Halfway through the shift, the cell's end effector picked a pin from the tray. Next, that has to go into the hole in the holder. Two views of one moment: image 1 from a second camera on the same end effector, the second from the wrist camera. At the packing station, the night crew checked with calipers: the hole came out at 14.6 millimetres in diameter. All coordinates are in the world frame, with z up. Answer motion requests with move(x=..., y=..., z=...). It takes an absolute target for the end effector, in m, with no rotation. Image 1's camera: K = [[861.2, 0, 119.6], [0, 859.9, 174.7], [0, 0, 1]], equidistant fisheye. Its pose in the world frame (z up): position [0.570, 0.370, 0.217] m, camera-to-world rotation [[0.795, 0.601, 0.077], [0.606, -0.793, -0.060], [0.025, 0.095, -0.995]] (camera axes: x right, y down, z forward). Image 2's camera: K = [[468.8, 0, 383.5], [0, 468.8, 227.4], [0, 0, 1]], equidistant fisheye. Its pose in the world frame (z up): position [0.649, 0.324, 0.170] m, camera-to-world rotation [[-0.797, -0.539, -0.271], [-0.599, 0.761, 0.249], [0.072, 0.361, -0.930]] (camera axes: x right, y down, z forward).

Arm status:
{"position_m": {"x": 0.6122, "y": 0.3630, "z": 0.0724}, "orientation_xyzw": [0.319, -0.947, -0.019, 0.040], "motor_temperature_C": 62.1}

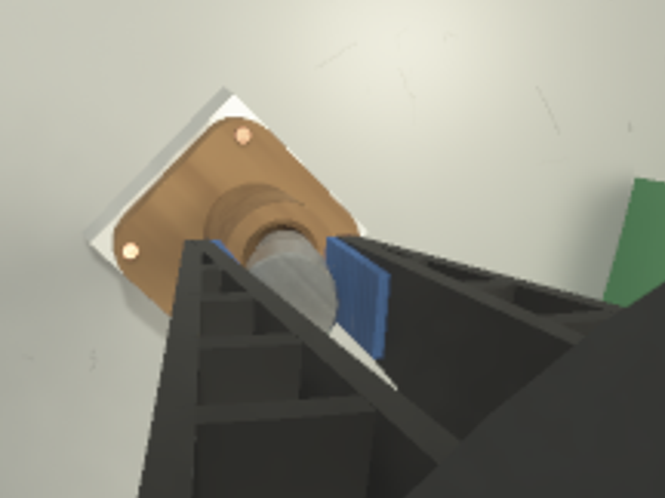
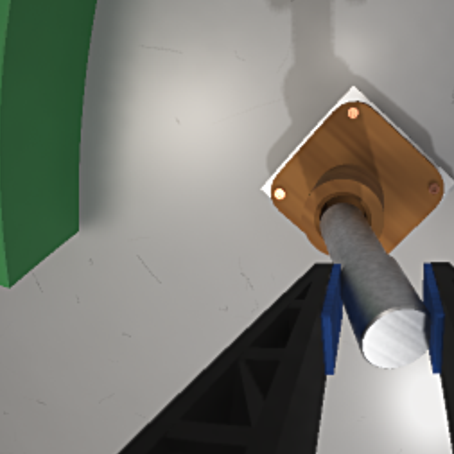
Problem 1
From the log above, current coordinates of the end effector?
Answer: {"x": 0.6122, "y": 0.3630, "z": 0.0724}
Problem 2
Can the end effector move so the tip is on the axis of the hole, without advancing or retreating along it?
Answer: move(x=0.6118, y=0.3628, z=0.0724)
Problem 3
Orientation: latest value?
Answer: [0.319, -0.947, -0.019, 0.040]
